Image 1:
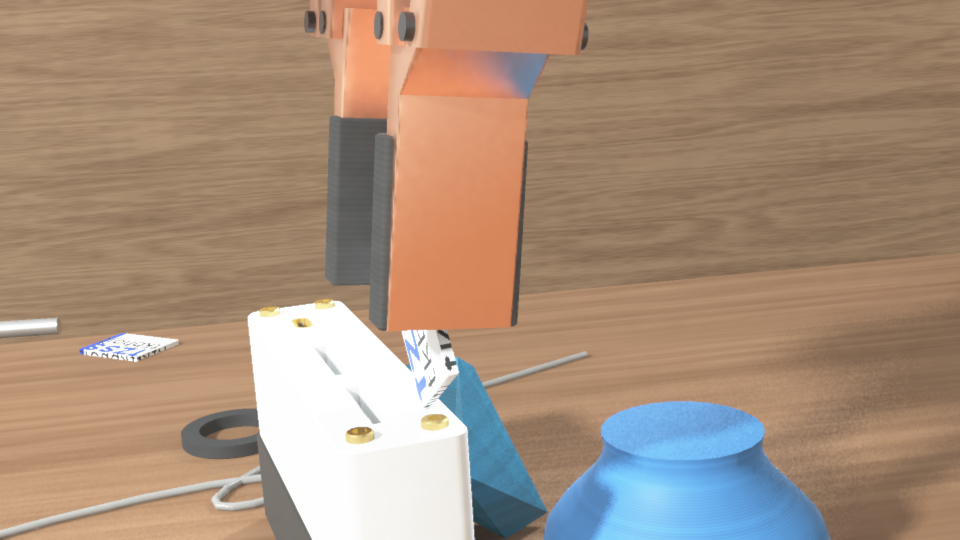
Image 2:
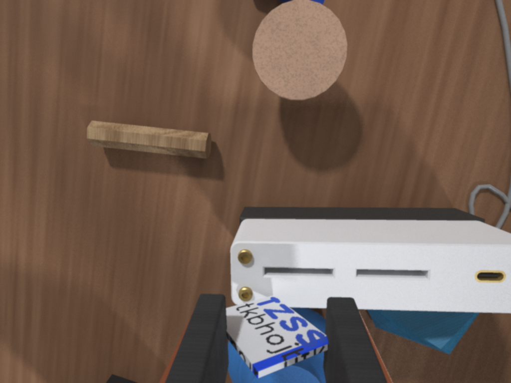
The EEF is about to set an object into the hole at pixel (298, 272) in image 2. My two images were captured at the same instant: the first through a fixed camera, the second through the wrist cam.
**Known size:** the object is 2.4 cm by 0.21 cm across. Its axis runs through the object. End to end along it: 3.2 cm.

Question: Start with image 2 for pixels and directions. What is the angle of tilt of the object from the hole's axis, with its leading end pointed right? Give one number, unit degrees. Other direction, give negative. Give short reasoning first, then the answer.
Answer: Leading end at [244, 305]
30 mm back along its center line: [293, 354]
If it were straight, that would be at [231, 368]
The difference has a component of 61.2 px right
At about 3.86 px/mm, that's 61.2 / 3.86 = 15.9 mm
Its rear end leans asin(15.9 / 30) = 32° that way, so its leading end points left
So: -32
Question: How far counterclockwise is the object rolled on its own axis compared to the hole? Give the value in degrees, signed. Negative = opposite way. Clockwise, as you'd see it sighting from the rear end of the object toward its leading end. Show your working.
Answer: Across its leading end, its midline runs from [211, 314] to [273, 297]
Matched to the hole, that would run from [211, 314] to [273, 297]
So it's rolled about 0°
So: 0
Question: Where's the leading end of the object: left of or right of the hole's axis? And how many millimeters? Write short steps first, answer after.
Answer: Leading end at [244, 305], hole at [298, 272]
Gap along the axis ≈ 6.4 mm
Pushed straight in, it lands at [245, 296]
Its miss has a component of 52.1 px left
Scale that way ≈ 2.73 px/mm
Offset = 52.1 / 2.73 = 19.1 mm
So: Left, 19.1 mm
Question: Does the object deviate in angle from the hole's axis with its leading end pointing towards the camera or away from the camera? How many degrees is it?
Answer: Away, 3°
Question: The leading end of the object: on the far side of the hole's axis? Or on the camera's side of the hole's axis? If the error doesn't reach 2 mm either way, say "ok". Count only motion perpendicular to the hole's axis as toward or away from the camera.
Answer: Far side
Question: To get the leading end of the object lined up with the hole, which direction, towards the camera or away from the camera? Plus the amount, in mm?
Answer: Towards, 10.3 mm
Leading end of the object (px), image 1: [439, 392]
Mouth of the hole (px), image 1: [366, 402]
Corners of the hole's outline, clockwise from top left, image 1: [344, 385], [358, 383], [389, 420], [374, 423]
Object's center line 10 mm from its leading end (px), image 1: [426, 341]
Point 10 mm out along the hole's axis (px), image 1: [362, 354]
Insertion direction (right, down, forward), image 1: [0.06, 0.97, 0.23]
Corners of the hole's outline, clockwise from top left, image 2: [264, 268], [333, 269], [333, 277], [264, 275]
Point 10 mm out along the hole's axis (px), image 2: [300, 285]
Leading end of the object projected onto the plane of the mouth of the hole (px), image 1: [441, 424]
